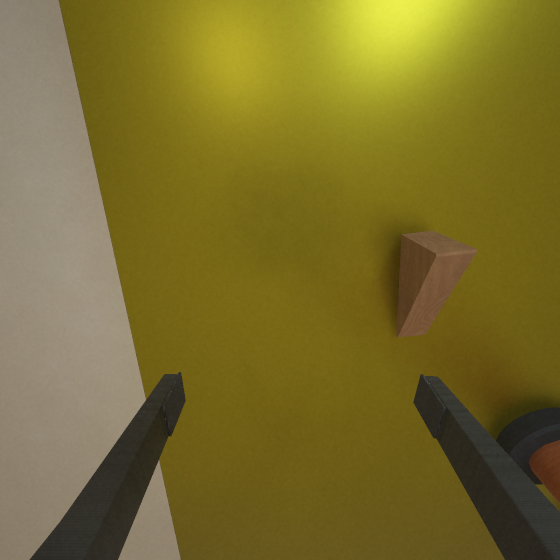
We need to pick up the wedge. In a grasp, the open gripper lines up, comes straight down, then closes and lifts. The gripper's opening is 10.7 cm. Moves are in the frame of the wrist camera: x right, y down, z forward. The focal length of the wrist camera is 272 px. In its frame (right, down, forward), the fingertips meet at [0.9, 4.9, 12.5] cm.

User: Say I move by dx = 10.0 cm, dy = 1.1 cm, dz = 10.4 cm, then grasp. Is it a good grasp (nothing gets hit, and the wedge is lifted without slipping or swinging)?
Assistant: No

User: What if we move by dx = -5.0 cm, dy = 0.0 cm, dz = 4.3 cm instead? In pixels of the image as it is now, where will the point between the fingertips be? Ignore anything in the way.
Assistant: [213, 360]

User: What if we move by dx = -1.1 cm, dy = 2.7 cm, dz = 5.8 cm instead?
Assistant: [278, 393]

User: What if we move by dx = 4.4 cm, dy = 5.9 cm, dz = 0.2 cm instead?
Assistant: [393, 510]

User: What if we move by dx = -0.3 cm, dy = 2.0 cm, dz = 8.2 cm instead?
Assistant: [288, 370]
